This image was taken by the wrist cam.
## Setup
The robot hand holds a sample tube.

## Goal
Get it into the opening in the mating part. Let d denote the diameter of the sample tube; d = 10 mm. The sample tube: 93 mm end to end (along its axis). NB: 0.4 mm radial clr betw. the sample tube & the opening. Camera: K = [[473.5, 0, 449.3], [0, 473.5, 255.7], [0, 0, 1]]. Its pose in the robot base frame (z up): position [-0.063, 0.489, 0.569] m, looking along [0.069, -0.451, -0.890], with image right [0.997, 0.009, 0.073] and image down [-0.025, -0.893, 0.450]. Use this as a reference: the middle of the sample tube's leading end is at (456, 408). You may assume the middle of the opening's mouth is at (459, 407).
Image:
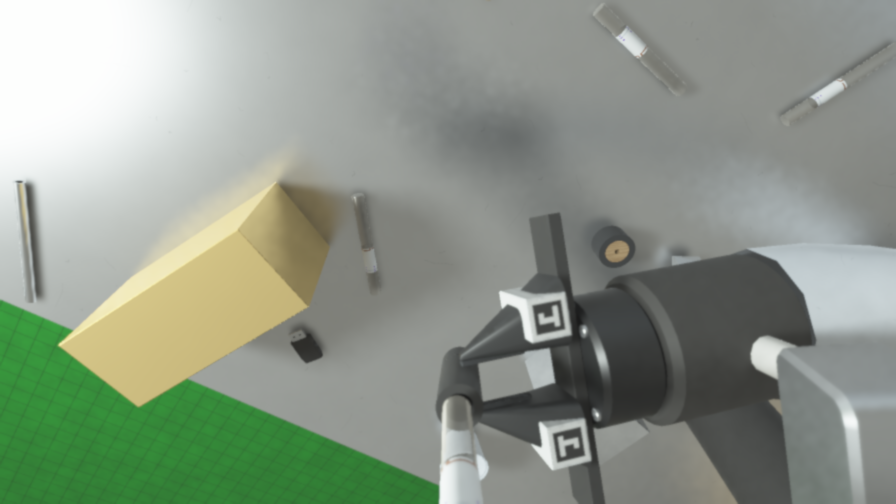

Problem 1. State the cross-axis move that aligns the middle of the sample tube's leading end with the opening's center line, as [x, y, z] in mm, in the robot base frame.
[1.0, -0.9, 0.5]
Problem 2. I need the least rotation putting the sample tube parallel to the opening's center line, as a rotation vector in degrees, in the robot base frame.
[-1, -2, 1]
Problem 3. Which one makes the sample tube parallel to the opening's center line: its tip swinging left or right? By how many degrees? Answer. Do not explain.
right, 2°
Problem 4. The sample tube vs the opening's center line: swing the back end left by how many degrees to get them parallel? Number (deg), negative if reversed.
2
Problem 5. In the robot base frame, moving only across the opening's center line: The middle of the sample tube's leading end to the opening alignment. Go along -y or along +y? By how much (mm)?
-y, 0.9 mm
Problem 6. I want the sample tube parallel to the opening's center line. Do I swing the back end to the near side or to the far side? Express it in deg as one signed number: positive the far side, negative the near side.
-1
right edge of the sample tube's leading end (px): (469, 408)
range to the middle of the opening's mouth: 18.4 cm
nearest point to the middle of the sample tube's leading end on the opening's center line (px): (459, 410)
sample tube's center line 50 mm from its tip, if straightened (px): (454, 479)
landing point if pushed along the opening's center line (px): (456, 405)
